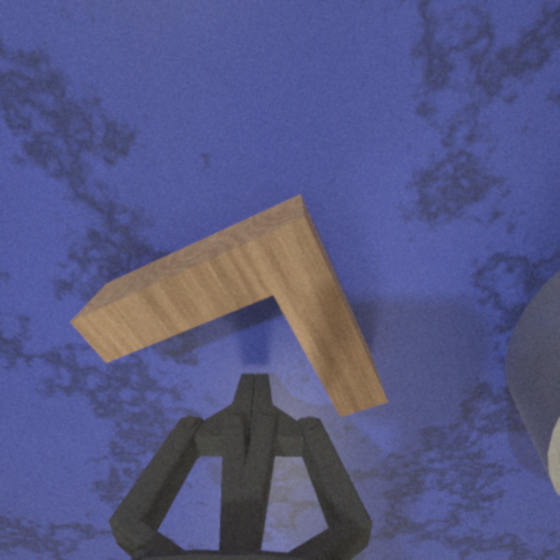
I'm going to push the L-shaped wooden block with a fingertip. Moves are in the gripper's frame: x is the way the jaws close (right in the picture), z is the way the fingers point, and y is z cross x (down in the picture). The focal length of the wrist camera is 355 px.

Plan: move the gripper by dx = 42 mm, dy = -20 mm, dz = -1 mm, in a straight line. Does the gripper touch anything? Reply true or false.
true
